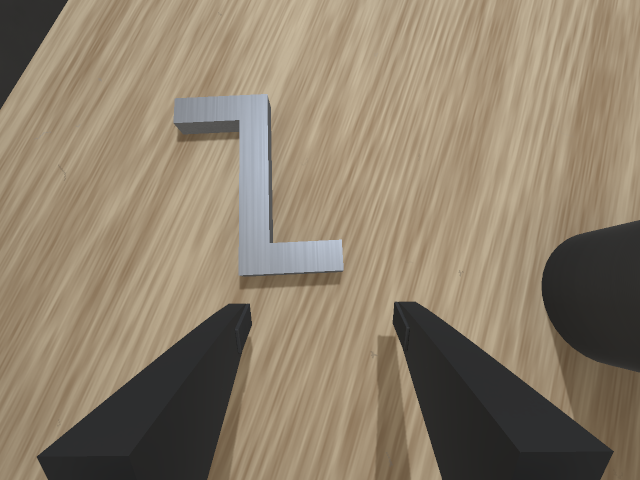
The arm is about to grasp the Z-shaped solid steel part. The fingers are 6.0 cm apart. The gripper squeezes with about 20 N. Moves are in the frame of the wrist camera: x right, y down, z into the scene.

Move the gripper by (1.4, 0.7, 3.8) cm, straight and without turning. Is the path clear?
No.

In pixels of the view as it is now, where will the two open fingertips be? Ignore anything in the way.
(293, 308) and (400, 306)

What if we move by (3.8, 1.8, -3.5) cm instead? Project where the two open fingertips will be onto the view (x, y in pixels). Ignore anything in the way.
(349, 405) and (553, 403)
